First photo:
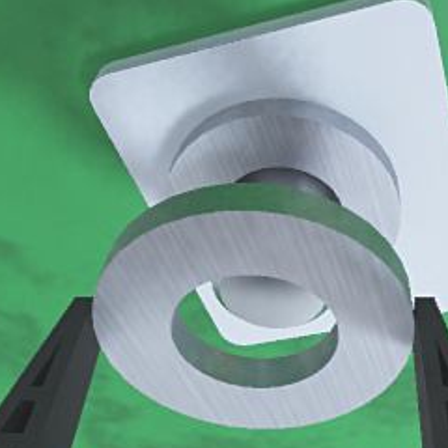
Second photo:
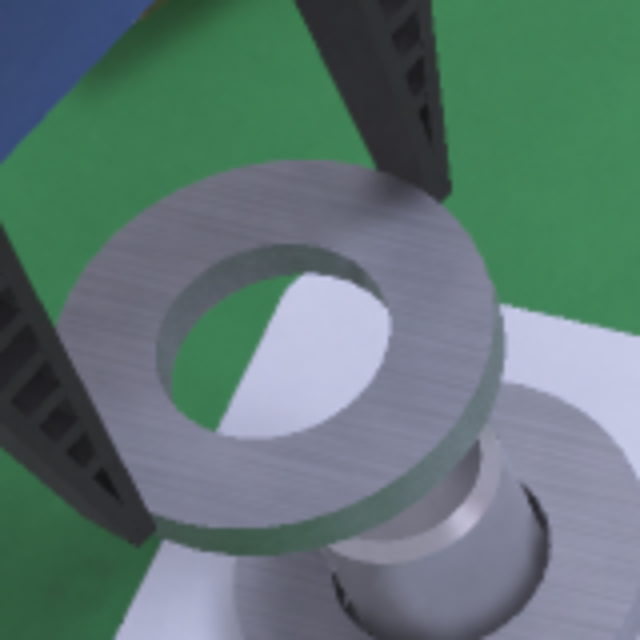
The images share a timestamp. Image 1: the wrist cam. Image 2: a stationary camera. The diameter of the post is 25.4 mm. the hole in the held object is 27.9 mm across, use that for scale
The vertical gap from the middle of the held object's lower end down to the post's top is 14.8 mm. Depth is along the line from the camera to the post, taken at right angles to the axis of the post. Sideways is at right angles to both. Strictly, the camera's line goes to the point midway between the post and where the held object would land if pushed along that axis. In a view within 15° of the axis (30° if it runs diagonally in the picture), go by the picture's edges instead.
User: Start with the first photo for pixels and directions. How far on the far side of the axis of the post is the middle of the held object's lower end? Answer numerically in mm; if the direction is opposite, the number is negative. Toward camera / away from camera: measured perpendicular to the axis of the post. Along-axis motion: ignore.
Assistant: -11

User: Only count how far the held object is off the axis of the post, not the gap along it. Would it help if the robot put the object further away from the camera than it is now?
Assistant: Yes
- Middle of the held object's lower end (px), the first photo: [258, 305]
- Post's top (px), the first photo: [273, 292]
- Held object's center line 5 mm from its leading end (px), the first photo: [256, 327]
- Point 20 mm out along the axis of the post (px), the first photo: [262, 371]
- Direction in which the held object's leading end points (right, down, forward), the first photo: [0.00, -0.67, 0.74]
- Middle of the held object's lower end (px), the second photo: [287, 369]
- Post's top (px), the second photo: [394, 466]
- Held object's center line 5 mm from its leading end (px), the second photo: [276, 348]
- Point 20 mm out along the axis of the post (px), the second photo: [352, 385]
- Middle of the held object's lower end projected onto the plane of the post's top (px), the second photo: [320, 429]
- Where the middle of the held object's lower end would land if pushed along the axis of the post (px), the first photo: [266, 249]
